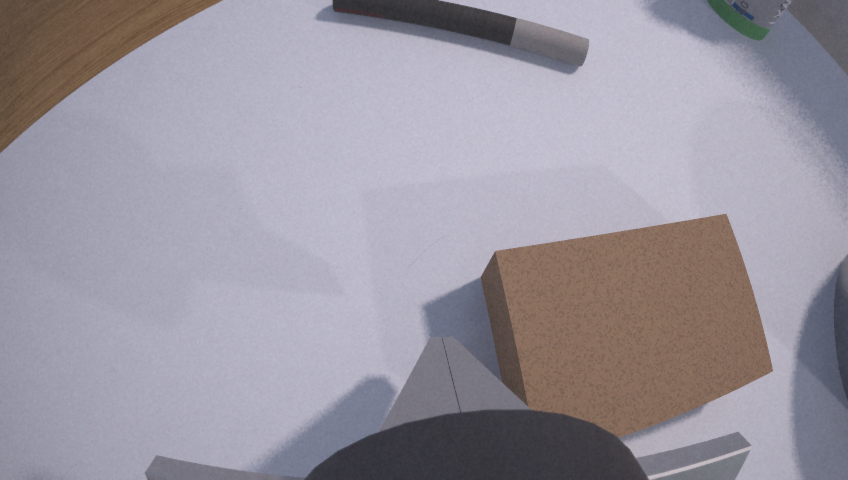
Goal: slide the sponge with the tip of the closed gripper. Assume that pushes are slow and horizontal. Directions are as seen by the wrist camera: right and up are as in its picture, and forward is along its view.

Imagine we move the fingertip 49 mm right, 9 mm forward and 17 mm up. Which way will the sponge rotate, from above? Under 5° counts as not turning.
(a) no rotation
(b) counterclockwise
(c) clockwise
c

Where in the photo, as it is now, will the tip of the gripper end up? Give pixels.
(584, 287)

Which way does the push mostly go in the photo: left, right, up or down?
right

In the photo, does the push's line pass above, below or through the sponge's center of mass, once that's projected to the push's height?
Above it

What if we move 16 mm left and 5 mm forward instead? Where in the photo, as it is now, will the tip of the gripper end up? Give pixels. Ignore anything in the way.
(391, 343)
